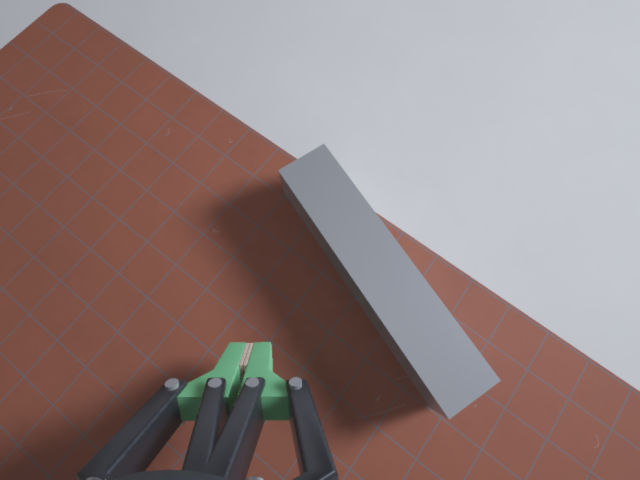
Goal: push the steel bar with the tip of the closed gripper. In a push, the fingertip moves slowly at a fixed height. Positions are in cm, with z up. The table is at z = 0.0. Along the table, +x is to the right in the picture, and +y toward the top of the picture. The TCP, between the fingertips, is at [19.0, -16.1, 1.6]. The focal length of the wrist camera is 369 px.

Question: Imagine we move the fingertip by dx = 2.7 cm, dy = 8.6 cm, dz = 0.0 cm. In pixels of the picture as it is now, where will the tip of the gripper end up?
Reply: [315, 168]

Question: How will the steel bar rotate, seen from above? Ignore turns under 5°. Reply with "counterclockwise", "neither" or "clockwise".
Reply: clockwise

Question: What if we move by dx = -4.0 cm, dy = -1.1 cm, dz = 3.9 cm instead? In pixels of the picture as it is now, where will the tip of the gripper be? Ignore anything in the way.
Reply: [100, 389]
